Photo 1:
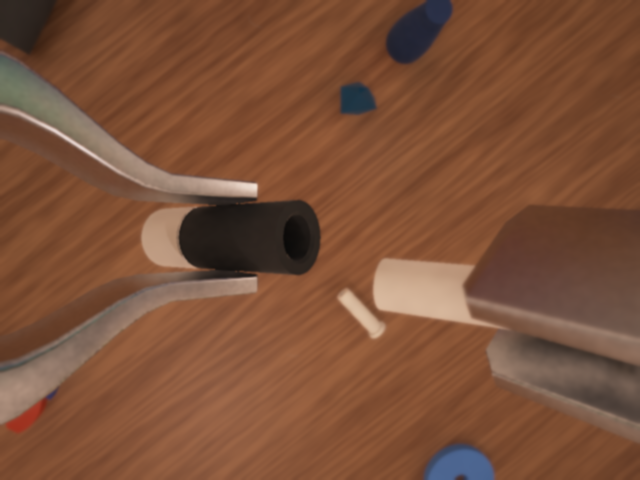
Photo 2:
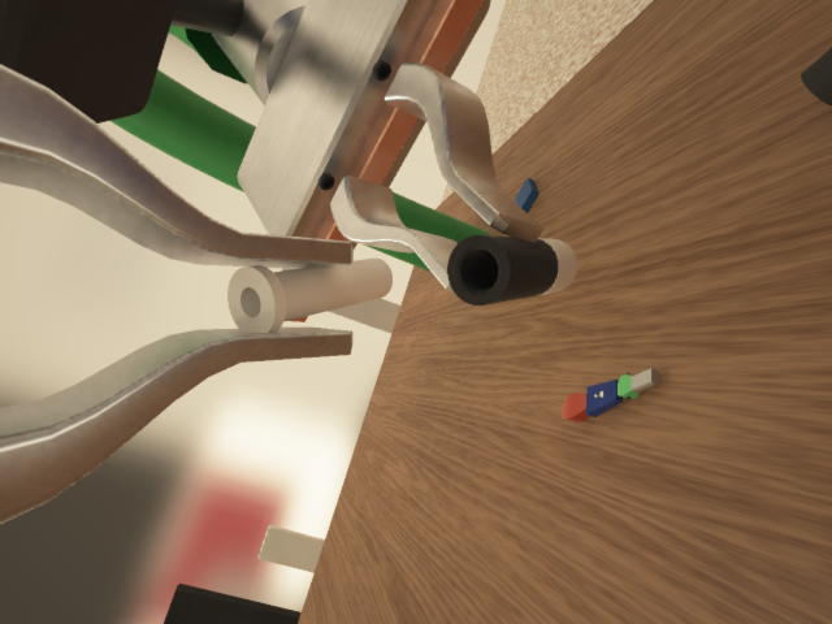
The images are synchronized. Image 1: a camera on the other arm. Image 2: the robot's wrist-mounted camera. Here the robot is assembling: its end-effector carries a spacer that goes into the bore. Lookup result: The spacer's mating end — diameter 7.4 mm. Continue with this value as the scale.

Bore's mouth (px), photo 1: (299, 237)
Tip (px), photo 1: (383, 284)
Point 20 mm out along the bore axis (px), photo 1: (400, 237)
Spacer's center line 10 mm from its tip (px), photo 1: (456, 292)
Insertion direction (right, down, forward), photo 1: [-0.81, 0.00, 0.58]
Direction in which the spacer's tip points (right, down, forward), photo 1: [-0.84, -0.05, 0.53]
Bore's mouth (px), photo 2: (477, 270)
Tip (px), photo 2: (376, 278)
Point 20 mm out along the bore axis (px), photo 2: (422, 274)
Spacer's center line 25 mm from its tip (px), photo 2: (270, 298)
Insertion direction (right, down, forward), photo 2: [0.59, -0.09, 0.80]
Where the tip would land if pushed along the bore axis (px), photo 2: (436, 274)
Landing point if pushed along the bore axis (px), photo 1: (275, 276)

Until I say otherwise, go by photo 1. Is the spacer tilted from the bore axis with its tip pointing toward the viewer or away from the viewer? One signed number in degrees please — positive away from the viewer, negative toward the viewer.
-4

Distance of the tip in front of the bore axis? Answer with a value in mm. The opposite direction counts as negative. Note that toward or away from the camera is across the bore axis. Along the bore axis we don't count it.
7

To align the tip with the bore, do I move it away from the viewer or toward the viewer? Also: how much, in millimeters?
Away, 7 mm

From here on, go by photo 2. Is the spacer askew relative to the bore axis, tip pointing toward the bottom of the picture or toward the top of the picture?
Up

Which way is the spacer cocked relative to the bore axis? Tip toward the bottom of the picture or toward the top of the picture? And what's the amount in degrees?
Up, 4 degrees
